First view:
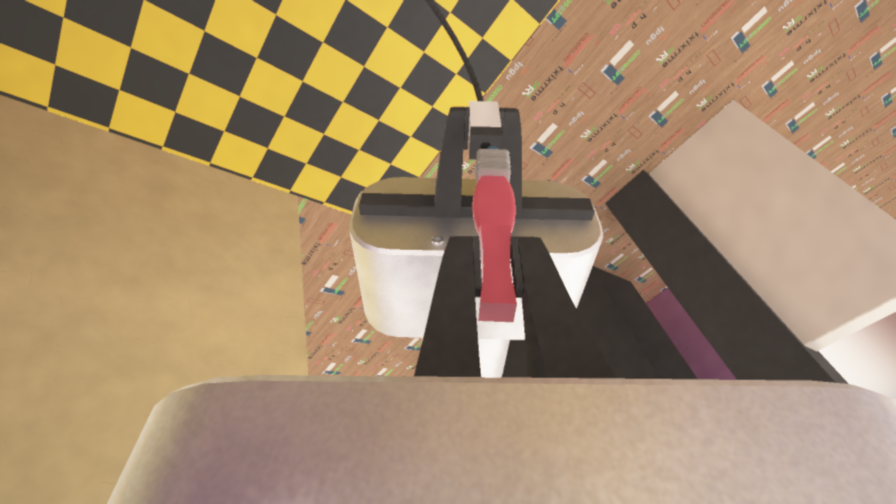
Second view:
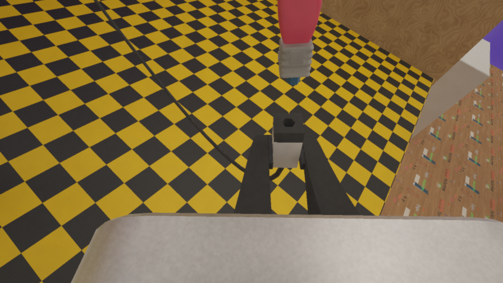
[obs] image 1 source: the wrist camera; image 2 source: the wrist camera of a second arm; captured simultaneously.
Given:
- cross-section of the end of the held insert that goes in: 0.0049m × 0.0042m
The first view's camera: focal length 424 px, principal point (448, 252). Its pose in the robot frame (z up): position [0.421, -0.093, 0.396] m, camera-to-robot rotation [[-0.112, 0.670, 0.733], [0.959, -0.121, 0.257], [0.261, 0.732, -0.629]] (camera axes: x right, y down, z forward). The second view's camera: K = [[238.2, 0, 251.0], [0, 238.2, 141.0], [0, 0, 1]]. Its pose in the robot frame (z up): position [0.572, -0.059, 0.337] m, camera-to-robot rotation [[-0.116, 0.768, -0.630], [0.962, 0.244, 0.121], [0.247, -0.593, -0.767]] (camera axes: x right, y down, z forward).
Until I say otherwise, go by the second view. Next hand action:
Tilt the held insert's back end 3° right, pivoting on its leading end. Shift the held insert 0.008 m towards the camera. Then push it straight in.
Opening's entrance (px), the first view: (485, 147)
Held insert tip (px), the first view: (492, 151)
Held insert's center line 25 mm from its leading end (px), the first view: (493, 200)
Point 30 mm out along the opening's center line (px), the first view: (489, 202)
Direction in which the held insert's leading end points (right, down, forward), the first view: [0.05, -0.73, 0.68]
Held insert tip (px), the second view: (293, 81)
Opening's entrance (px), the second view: (288, 122)
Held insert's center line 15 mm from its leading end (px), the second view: (296, 41)
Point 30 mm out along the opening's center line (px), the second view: (298, 50)
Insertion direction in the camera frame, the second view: [0.03, 0.63, 0.78]
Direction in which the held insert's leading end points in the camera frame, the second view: [0.07, 0.64, 0.76]
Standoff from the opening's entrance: 0.013 m
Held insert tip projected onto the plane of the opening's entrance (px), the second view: (289, 108)
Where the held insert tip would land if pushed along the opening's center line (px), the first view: (489, 129)
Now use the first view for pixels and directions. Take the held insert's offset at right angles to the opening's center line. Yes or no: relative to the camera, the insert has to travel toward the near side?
No
